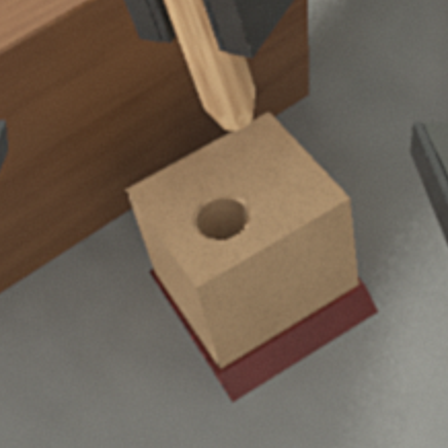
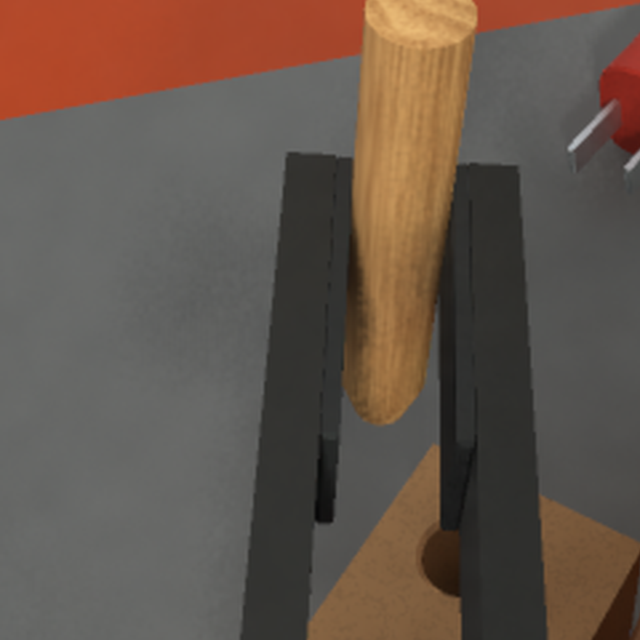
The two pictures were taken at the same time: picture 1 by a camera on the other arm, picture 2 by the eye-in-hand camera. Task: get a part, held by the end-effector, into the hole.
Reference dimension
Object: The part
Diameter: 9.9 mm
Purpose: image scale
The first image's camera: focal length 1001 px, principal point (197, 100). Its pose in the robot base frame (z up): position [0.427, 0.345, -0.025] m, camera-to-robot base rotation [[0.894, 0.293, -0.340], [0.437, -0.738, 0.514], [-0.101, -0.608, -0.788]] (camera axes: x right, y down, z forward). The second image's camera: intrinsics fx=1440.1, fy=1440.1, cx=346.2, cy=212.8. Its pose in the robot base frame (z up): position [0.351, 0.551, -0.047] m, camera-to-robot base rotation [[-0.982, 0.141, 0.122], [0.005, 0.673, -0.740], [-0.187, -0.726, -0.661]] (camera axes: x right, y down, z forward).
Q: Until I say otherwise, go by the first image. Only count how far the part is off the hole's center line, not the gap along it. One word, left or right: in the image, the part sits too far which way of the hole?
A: right

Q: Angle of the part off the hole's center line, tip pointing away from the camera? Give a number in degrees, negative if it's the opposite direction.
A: -4

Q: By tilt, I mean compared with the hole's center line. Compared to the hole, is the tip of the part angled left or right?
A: Right.

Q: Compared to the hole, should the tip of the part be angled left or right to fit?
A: Left.

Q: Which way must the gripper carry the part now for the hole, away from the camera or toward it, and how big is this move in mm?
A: Away from the camera, 6 mm.

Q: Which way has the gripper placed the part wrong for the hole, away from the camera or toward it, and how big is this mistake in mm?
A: Toward the camera, 6 mm.
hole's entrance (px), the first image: (221, 216)
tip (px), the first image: (236, 118)
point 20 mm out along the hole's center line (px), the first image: (206, 156)
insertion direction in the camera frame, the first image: [0.17, 0.69, 0.70]
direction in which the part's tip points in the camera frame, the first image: [0.27, 0.72, 0.64]
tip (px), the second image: (379, 403)
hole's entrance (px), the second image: (464, 556)
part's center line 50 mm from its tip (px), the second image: (413, 82)
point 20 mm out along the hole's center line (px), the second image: (461, 473)
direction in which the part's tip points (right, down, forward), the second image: [-0.05, 0.68, 0.73]
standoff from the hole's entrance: 35 mm
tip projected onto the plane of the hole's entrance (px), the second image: (393, 555)
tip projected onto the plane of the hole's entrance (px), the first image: (259, 230)
